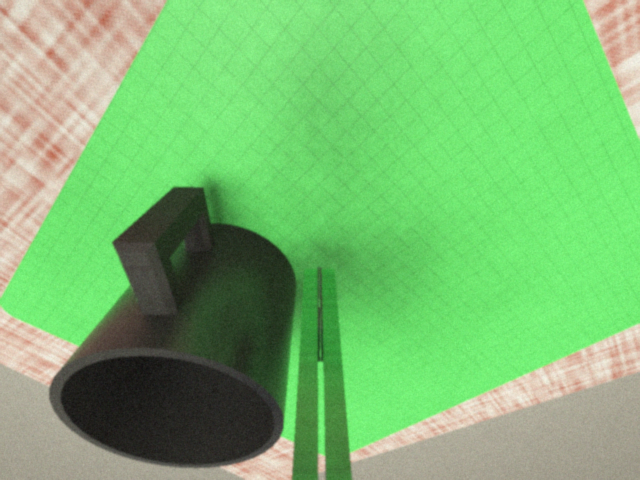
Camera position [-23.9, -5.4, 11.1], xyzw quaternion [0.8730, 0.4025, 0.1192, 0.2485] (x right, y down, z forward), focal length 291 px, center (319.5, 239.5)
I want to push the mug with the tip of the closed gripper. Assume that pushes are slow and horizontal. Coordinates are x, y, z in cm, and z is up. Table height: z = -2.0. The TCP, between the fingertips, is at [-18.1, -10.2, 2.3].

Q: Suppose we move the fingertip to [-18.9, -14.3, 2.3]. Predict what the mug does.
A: It slides along with almost no turn.
